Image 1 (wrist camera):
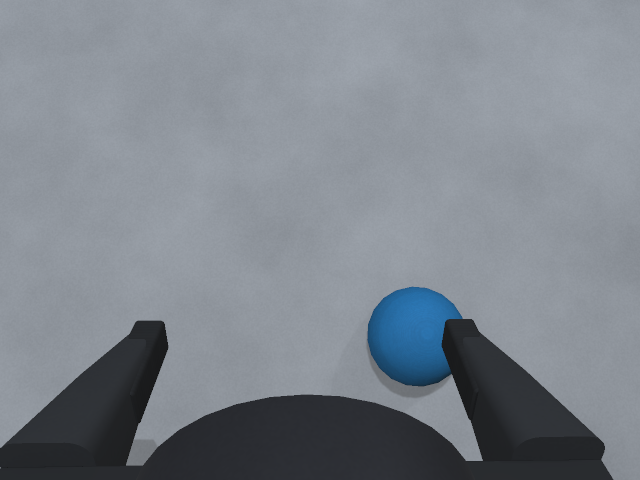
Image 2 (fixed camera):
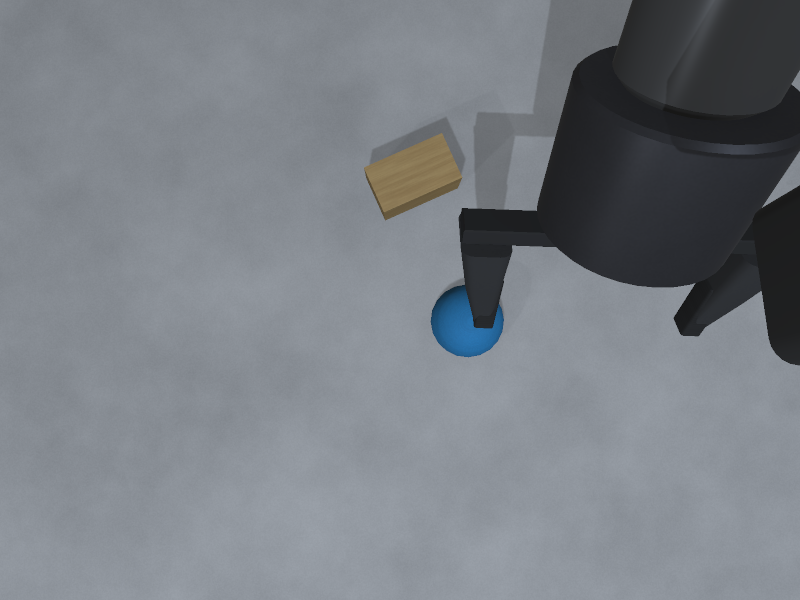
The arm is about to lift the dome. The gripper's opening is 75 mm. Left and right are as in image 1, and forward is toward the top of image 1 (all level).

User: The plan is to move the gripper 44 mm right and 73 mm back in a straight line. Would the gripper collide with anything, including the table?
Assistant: No
